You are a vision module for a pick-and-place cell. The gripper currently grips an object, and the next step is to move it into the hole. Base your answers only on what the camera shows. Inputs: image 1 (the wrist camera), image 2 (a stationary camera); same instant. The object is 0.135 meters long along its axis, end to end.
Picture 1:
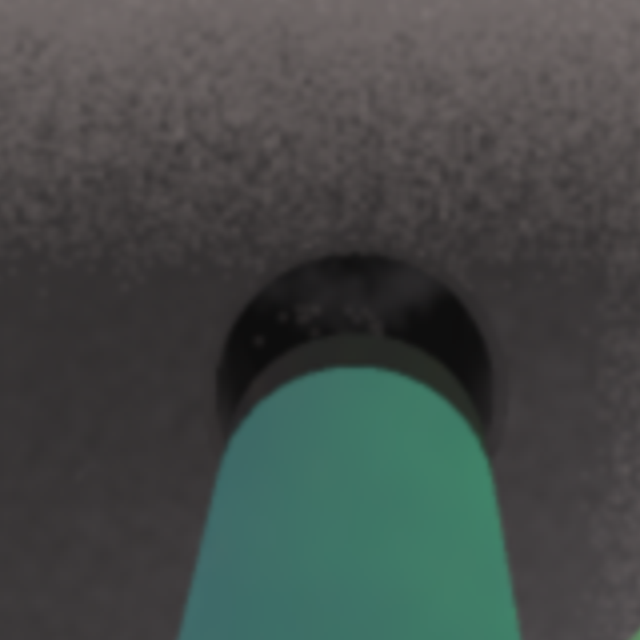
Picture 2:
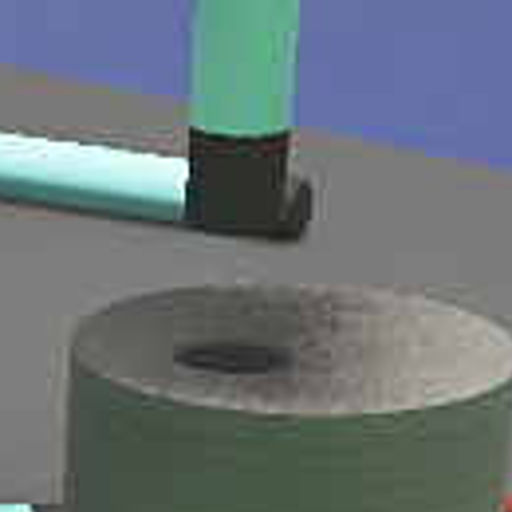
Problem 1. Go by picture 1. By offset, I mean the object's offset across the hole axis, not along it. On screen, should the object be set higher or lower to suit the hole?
higher
